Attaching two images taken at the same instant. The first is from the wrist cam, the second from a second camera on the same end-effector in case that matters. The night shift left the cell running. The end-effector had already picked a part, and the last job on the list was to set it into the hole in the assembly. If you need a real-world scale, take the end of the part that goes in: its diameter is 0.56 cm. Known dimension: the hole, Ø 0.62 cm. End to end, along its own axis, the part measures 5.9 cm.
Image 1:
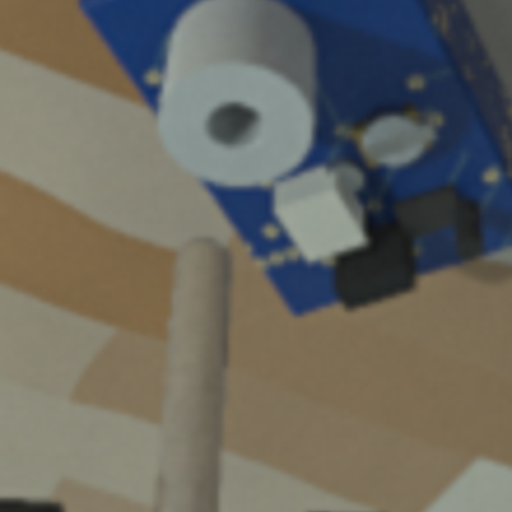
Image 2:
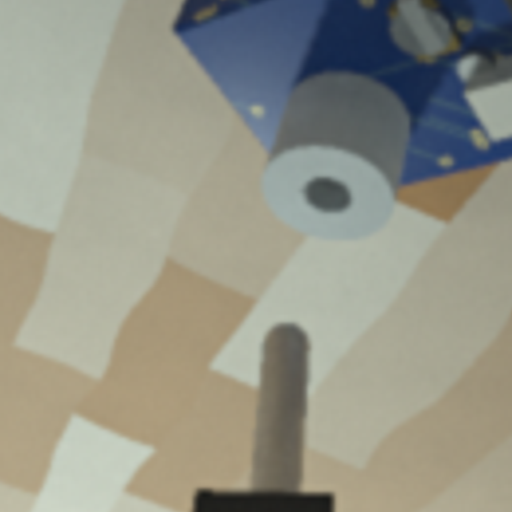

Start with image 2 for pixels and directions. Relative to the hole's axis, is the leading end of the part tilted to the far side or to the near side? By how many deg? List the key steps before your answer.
If it were straight, the part would be seen about 54° from end-on
It's seen about 52° from end-on
Its rear end leans 54 - 52 = 2° to the near side, so its leading end points to the far side
Answer: far side, 2 degrees
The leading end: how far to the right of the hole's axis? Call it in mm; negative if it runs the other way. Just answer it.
-0.5
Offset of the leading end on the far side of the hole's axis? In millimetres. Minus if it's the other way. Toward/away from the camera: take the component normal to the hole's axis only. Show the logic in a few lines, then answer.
Image 2: leading end at [287, 328], hole at [327, 195]
Image 1: leading end at [205, 243], hole at [235, 126]
Let g be the gap along the axis, d the offset away from image 2's camera, and s the offset to the right in image 2
s ≈ -0.5 mm
In image 2 it looks 16.2 mm out along the axis: 0.74 g + 0.68 d = 16.2
In image 1 it looks -1.8 mm across the axis (right is positive): -0.99 d - 0.14 s = -1.8
Solving: g = 20.2 mm, d = 1.9 mm
Answer: 1.9
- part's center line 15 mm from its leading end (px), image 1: [196, 369]
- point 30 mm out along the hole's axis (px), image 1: [216, 319]
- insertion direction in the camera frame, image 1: [0.11, -0.72, 0.69]
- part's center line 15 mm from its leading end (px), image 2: [279, 434]
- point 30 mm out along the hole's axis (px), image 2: [276, 387]
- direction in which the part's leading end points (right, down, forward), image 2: [0.08, -0.82, 0.57]
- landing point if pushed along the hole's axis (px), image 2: [321, 204]
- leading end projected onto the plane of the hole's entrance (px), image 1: [219, 119]
